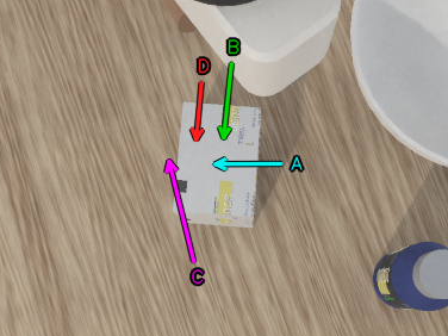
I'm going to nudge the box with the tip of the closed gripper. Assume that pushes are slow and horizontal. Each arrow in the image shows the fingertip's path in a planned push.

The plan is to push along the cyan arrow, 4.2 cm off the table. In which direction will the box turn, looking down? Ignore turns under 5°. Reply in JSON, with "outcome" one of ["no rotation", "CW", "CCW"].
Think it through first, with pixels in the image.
The push goes from (281, 163) to (215, 164).
In the image, it goes mostly left.
The center of mass is at (220, 168). Projected to the push's height, it's at (218, 164).
The push's line passes through the center of mass.
Pushing left, through the center of mass, slides it with almost no turn.
Answer: {"outcome": "no rotation"}
